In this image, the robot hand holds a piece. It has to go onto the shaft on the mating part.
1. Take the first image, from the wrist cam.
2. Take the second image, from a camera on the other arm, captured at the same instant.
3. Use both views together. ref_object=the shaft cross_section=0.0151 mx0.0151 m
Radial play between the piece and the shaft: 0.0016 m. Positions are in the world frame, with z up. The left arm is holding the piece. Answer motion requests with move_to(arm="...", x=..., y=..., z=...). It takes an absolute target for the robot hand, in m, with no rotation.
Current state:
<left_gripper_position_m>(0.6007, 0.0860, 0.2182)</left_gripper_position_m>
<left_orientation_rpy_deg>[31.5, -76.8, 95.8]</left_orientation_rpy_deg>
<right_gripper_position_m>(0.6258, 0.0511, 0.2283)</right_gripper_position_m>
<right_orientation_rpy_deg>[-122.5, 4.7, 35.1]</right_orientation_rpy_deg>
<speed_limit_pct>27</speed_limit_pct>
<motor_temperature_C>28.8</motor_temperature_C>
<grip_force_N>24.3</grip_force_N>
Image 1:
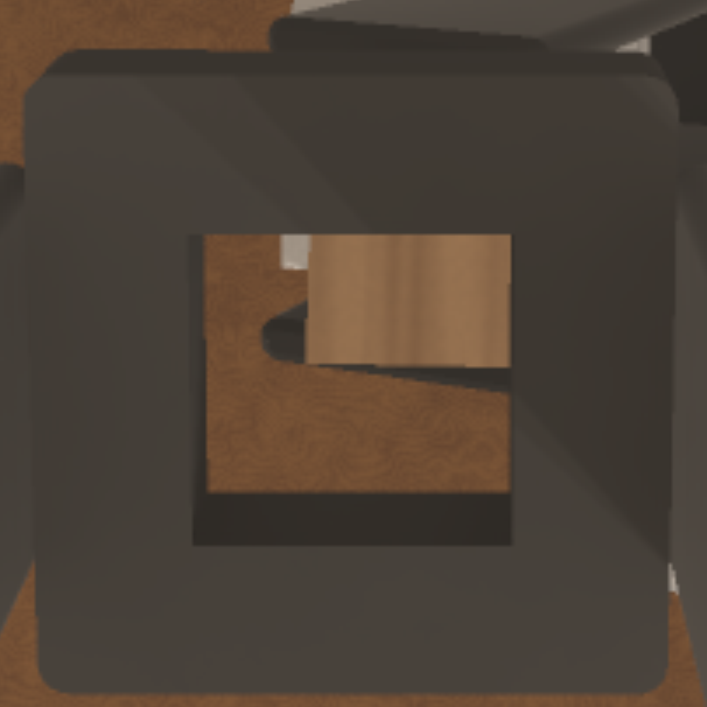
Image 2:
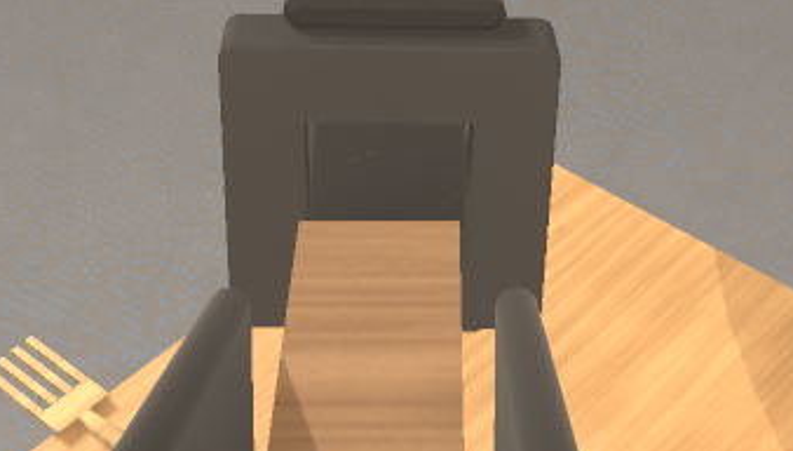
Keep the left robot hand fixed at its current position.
move_to(arm="left", x=0.6007, y=0.0860, z=0.2182)
